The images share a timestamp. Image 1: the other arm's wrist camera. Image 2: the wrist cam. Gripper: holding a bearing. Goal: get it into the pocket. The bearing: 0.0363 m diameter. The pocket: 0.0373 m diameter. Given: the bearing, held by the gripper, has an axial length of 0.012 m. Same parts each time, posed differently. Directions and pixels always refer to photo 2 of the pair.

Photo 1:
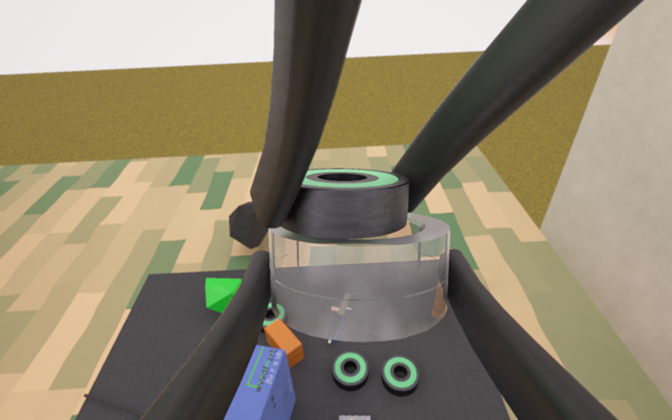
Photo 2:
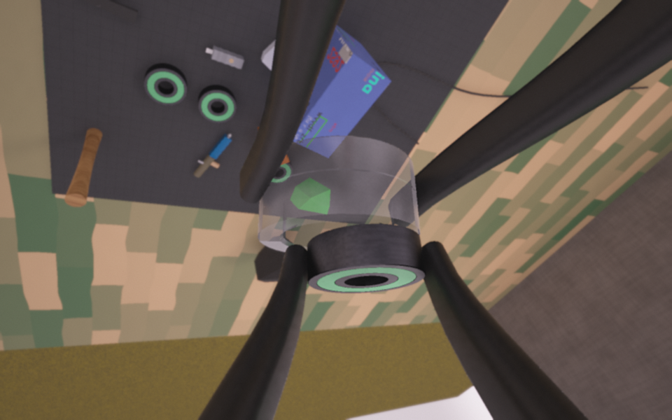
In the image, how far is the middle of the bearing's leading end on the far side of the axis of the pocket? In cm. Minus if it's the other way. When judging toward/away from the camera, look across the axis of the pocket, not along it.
-0.30

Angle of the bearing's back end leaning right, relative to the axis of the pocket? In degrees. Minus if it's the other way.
2

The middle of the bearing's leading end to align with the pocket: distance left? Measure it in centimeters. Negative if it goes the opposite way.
0.79
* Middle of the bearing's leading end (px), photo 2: (363, 245)
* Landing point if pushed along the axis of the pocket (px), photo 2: (362, 236)
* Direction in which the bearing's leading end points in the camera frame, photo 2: [-0.05, -0.91, 0.42]
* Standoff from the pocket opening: 0.30 cm

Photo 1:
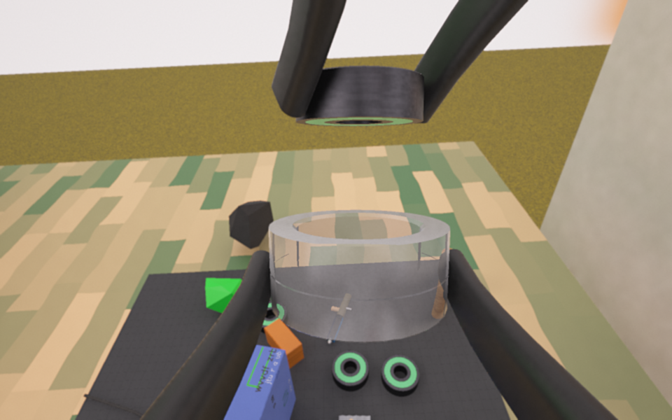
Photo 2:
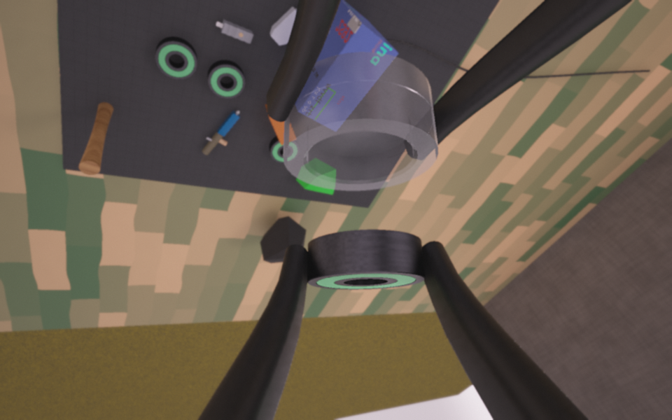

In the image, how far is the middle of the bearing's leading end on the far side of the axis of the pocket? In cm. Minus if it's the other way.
0.00

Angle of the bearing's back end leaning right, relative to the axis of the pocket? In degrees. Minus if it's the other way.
0

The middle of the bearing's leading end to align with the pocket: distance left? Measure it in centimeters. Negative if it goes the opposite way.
0.00
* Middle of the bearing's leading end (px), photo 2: (363, 245)
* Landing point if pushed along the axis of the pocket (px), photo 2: (360, 161)
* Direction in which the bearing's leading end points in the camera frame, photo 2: [-0.02, -0.94, 0.34]
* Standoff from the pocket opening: 2.99 cm

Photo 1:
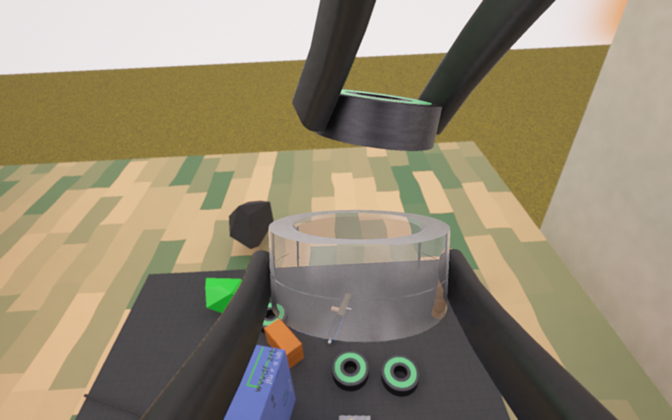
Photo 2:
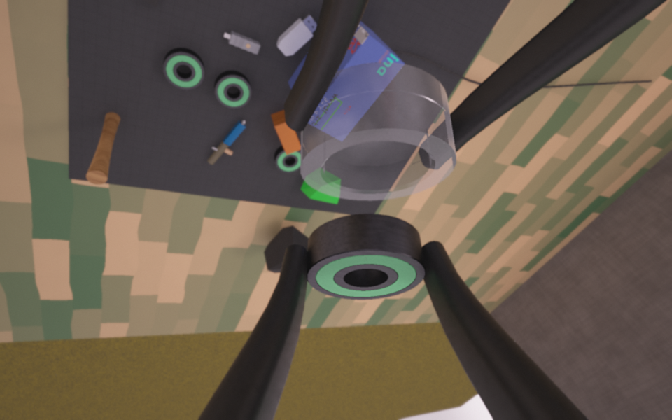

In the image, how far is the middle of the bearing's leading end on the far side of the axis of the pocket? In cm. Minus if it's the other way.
0.05

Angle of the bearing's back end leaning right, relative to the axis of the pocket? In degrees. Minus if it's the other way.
1

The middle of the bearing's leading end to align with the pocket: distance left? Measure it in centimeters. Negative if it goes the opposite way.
-0.58
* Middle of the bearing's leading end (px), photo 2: (363, 244)
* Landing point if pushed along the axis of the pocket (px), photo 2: (360, 173)
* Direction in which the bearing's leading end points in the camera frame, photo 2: [-0.01, -0.82, 0.57]
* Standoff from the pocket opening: 2.59 cm

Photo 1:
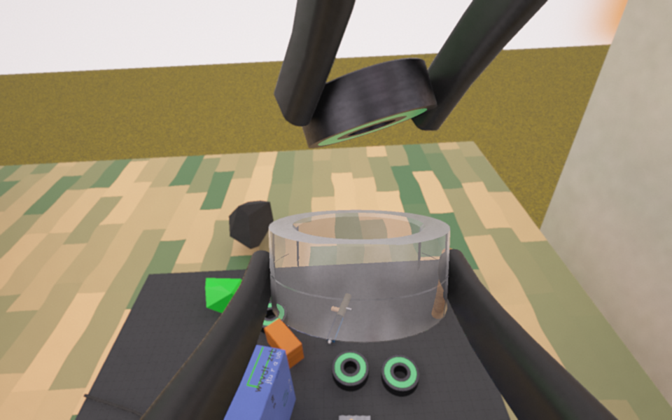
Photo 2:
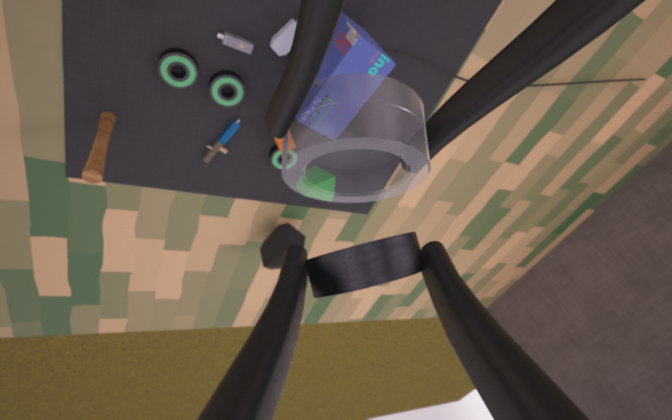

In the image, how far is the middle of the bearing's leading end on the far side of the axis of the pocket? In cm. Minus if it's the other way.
-0.65

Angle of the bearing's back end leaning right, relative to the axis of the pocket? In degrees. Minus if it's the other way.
13

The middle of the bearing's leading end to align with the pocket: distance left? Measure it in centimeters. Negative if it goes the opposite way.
0.05
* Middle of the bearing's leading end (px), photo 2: (359, 246)
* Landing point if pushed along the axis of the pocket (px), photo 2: (356, 168)
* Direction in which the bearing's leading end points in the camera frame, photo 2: [-0.25, -0.96, 0.15]
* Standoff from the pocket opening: 2.79 cm

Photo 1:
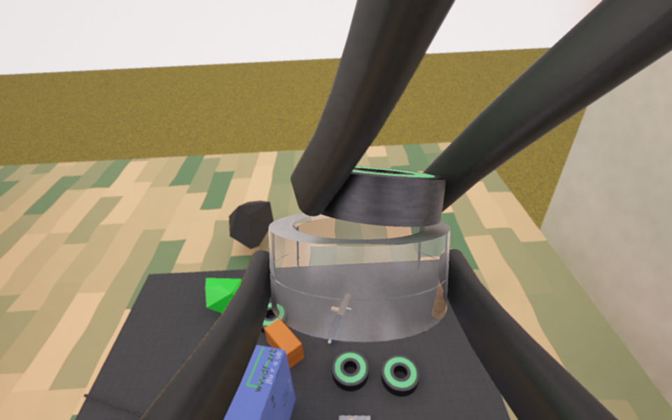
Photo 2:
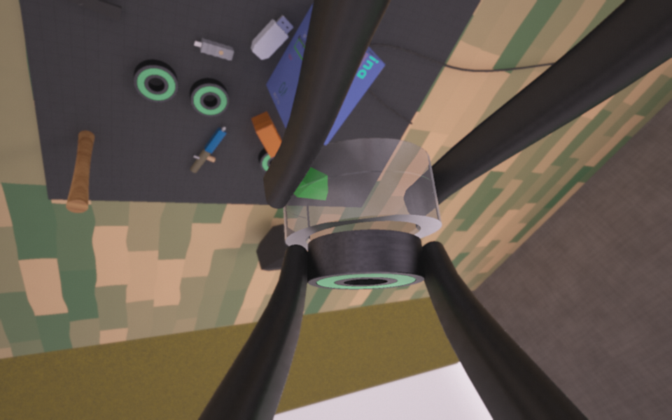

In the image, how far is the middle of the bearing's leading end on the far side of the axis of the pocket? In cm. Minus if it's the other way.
-0.75

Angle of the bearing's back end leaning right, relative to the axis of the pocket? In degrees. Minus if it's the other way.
-4

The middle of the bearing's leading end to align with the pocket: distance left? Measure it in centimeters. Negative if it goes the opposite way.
0.00
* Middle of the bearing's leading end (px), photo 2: (363, 245)
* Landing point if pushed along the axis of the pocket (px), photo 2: (362, 231)
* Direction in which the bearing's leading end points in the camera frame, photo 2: [-0.02, -0.94, 0.34]
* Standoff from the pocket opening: 0.45 cm
